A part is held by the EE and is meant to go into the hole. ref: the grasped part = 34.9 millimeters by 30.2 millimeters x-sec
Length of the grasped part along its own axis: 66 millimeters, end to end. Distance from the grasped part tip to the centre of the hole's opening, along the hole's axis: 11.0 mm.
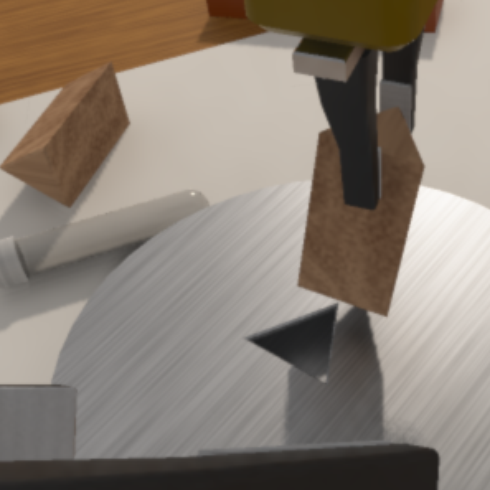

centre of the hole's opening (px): (302, 340)
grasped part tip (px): (350, 287)
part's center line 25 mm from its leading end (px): (361, 233)
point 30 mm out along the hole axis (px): (295, 285)
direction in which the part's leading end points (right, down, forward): [-0.15, 0.68, 0.72]
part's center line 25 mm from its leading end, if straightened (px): (347, 238)
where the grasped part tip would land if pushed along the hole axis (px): (351, 307)
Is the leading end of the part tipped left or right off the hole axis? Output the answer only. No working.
left
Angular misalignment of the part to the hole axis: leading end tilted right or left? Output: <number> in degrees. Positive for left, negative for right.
11.9
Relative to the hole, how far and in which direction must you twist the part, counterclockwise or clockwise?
Twist it 16.1° clockwise.
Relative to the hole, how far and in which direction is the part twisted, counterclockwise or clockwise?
It's twisted 16.1° counterclockwise.
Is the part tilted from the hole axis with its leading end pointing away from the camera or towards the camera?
towards
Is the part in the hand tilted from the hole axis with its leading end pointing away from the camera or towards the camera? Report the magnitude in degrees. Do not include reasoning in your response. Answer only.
6.0° towards
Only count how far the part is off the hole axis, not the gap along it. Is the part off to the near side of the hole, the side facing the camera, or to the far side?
far
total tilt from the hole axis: 13.3°
